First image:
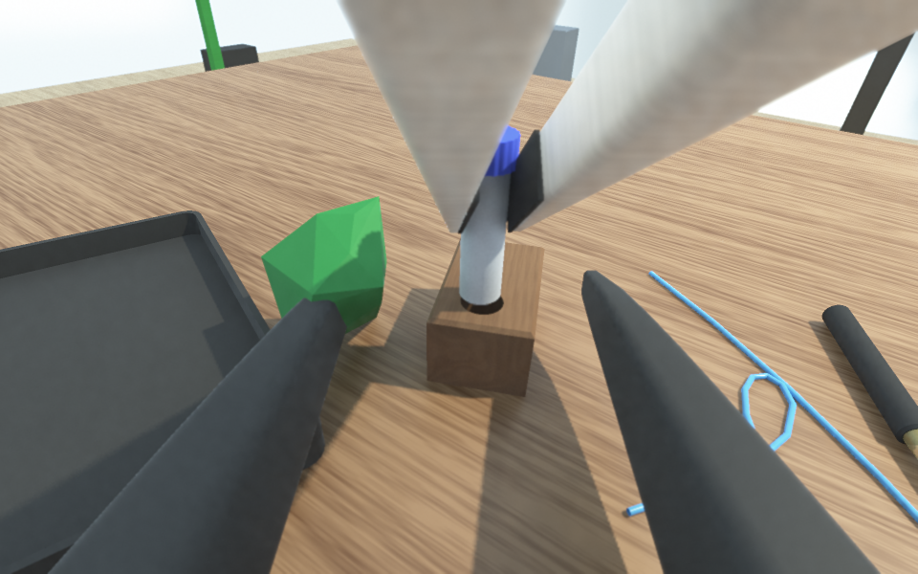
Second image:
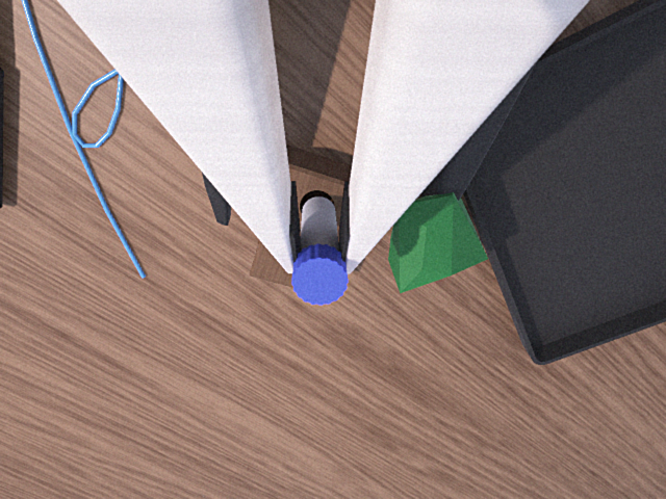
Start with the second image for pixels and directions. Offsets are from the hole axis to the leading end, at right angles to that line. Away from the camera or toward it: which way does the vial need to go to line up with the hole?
toward
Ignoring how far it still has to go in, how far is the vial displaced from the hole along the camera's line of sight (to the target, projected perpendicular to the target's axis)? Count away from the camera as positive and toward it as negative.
+1.2 mm
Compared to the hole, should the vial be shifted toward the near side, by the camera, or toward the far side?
Toward the near side, 1.2 mm.
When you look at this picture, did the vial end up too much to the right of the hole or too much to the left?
right
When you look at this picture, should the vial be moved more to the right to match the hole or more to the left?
left
